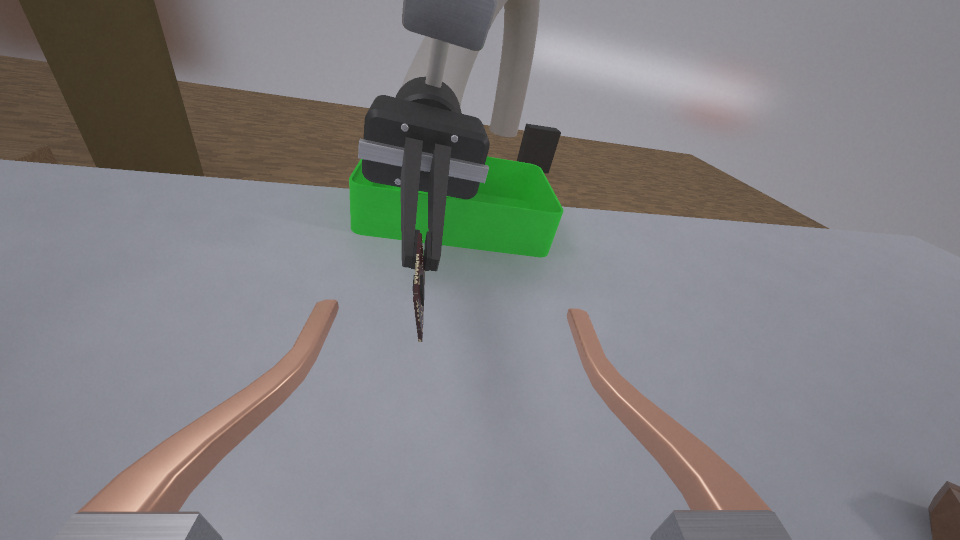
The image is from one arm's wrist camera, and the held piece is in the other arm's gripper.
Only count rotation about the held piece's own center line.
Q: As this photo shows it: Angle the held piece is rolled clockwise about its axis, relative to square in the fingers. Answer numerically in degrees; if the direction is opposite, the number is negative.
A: -13
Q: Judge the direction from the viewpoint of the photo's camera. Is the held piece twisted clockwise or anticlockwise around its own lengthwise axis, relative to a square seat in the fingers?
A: Anticlockwise
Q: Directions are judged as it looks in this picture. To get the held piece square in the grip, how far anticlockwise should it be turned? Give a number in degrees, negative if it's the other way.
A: -13
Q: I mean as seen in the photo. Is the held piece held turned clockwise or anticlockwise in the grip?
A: Anticlockwise
